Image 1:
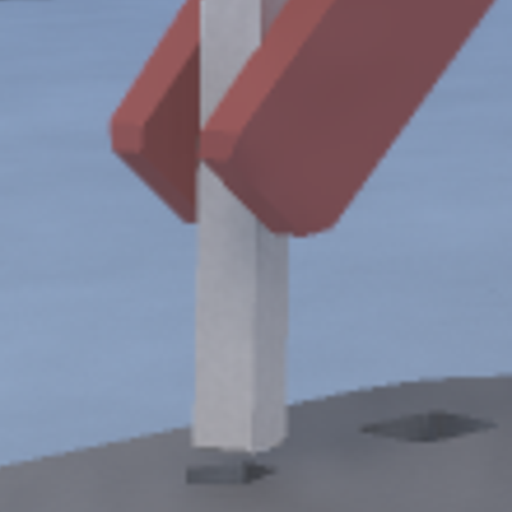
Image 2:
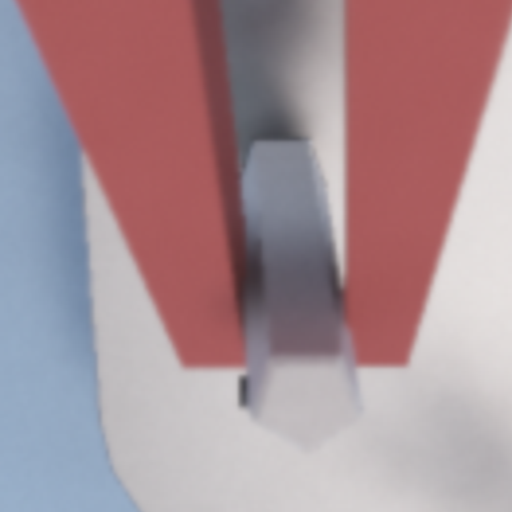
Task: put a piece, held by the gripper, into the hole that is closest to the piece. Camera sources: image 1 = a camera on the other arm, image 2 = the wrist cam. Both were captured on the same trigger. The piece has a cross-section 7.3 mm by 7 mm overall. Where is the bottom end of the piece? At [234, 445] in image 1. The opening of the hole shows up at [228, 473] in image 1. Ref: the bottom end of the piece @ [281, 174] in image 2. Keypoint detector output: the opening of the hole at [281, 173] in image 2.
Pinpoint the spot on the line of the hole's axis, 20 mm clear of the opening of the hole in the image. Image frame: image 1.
[213, 214]

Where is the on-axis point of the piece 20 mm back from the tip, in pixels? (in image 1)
[239, 186]

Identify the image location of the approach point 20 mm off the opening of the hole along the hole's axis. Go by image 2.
[276, 273]

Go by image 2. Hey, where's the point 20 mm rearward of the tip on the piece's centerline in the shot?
[291, 263]

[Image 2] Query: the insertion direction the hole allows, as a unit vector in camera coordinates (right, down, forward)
[-0.02, -0.49, 0.87]

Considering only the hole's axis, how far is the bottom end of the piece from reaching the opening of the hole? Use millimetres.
2.1 mm

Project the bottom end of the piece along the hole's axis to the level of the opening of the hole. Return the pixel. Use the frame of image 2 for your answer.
[282, 165]

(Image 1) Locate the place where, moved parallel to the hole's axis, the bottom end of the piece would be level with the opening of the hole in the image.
[236, 471]

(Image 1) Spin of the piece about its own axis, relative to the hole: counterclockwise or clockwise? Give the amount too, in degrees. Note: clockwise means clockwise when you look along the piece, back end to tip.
0°

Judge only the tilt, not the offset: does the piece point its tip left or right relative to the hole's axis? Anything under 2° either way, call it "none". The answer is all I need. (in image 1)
left

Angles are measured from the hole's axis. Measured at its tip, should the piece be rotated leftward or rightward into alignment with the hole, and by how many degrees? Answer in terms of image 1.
Rightward, 4°

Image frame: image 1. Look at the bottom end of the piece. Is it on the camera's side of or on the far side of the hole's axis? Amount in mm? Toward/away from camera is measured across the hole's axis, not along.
far side, 0.4 mm

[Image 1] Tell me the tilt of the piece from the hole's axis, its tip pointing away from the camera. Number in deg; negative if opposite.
1

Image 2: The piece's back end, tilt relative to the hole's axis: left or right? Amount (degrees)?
right, 3°

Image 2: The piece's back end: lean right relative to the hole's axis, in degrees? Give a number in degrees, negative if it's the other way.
3

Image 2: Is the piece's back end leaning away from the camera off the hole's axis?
no

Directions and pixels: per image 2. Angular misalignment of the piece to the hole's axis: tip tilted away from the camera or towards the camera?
away
